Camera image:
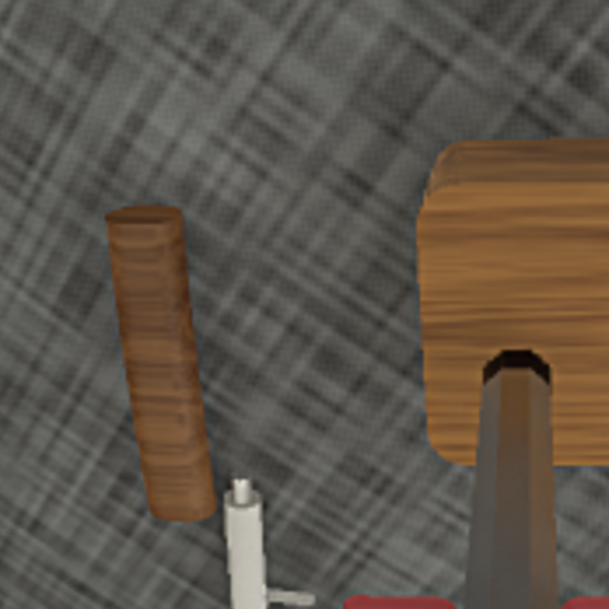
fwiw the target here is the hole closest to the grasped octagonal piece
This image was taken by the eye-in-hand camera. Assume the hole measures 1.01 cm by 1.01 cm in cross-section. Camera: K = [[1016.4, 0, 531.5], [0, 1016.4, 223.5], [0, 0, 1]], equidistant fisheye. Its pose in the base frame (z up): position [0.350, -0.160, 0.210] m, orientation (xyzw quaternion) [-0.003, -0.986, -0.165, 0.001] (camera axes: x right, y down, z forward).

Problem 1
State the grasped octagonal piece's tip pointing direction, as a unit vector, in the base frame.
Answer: [0.00, 0.00, -1.00]

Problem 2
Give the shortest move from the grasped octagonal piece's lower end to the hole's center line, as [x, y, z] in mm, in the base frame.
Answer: [0.0, 0.0, 0.0]

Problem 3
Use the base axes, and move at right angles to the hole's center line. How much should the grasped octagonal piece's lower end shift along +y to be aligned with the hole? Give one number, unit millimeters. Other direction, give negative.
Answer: 0.0

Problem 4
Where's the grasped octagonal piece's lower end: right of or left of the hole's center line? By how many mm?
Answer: 0.0 mm

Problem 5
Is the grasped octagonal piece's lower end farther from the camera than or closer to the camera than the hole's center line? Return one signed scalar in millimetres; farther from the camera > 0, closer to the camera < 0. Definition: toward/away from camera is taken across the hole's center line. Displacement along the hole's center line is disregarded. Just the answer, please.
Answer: 0.0

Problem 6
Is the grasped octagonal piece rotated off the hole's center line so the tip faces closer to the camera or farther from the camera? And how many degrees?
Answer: 0°

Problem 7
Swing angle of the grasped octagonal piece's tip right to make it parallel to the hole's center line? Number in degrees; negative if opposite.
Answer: 0

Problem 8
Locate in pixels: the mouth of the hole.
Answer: (516, 381)

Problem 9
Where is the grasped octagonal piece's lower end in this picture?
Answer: (516, 396)

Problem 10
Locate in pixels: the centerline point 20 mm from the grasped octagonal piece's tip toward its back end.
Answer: (514, 470)

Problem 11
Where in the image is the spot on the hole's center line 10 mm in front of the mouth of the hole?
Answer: (516, 414)

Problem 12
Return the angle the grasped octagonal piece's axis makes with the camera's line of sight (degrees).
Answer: 29

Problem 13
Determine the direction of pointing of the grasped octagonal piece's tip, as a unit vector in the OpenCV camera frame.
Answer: [0.00, -0.33, 0.95]

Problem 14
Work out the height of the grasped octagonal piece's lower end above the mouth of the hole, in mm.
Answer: 4.7

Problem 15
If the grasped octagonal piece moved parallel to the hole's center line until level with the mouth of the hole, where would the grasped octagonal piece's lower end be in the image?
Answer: (516, 381)
